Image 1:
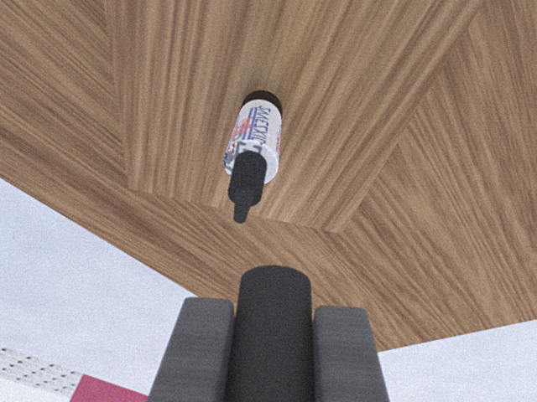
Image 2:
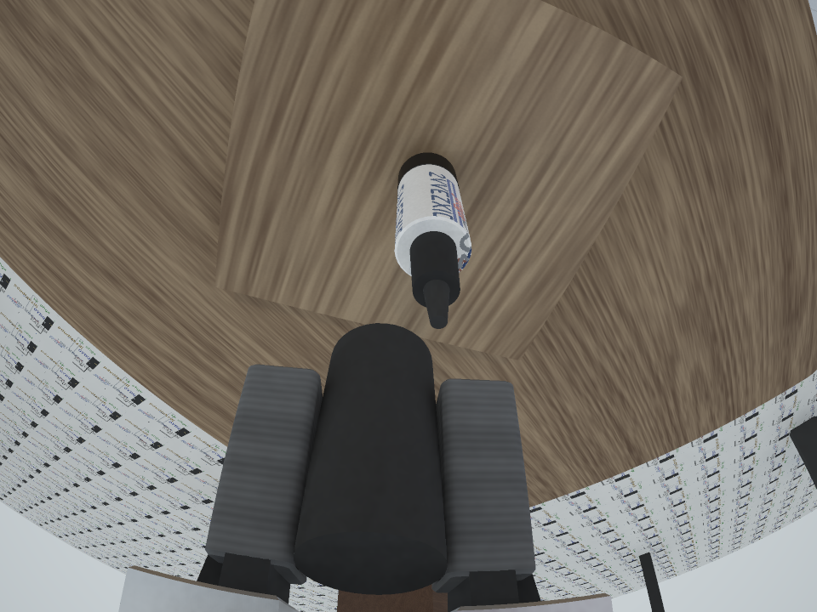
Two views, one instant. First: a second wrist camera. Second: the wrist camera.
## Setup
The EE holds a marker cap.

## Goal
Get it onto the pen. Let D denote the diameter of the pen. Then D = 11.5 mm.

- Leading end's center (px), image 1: x=275, y=281
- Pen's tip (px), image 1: x=239, y=219
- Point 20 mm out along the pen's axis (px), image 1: x=226, y=283
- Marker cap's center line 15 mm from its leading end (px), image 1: x=271, y=352
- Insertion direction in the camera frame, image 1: [0.07, -0.65, 0.76]
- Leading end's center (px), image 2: x=381, y=364
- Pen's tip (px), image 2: x=438, y=322
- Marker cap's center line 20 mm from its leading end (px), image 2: x=375, y=460
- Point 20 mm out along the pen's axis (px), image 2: x=444, y=401
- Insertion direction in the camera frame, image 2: [0.00, -0.62, 0.78]
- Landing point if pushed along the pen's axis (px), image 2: x=385, y=302
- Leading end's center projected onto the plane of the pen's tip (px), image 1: x=278, y=231
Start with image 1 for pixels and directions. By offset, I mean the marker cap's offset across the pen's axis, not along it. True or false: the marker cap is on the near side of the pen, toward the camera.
False
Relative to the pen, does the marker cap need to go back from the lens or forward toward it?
Forward toward the lens, 3.0 mm.
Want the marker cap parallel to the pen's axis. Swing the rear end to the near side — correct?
Yes
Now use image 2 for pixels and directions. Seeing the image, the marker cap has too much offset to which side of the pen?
The left
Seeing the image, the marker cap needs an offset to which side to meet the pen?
The right
